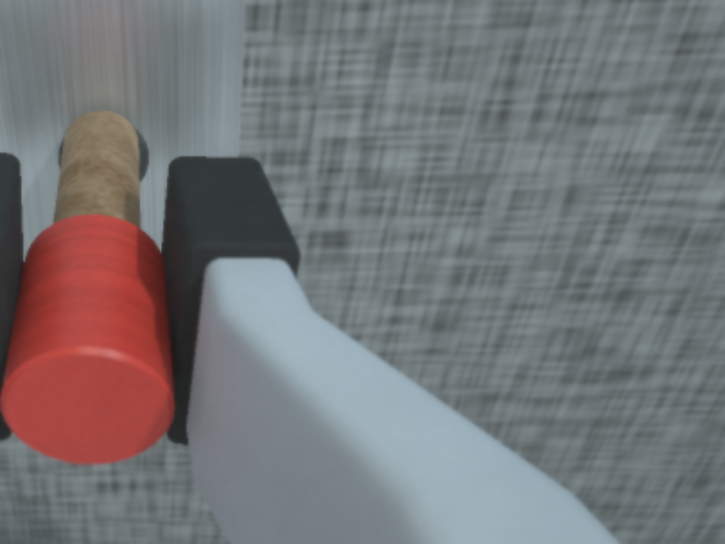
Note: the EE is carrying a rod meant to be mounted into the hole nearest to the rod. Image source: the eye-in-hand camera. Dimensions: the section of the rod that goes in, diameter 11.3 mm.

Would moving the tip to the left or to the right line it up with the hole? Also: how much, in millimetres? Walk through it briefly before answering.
Tip at (101, 142), hole at (103, 159)
Gap along the axis ≈ 0.6 mm
Pushed straight in, it lands at (101, 141)
Its miss has a component of 2.6 px to the left
Scale that way ≈ 6.51 px/mm
Offset = 2.6 / 6.51 = 0.4 mm
Answer: Right, 0.4 mm
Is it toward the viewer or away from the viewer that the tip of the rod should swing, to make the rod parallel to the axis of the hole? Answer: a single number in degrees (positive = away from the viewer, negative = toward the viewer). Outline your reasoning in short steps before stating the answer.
Tip at (101, 142)
50 mm back along its center line: (88, 391)
If it were straight, that would be at (96, 362)
The difference has a component of 30.4 px away from the viewer
At about 7.75 px/mm, that's 30.4 / 7.75 = 3.9 mm
Its rear end leans asin(3.9 / 50) = 4° that way, so its tip points toward the viewer
Answer: 4
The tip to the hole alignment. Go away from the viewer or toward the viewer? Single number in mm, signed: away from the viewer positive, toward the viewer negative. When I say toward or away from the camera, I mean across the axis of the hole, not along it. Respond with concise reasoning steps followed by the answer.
Tip at (101, 142), hole at (103, 159)
Gap along the axis ≈ 0.6 mm
Pushed straight in, it lands at (101, 141)
Its miss has a component of 18.4 px toward the viewer
Scale that way ≈ 5.95 px/mm
Offset = 18.4 / 5.95 = 3.1 mm
Answer: 3.1
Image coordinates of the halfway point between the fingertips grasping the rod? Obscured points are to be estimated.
(92, 250)
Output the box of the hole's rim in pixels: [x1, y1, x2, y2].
[58, 116, 148, 199]
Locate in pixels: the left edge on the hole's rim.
(58, 158)
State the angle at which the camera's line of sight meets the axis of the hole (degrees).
26°
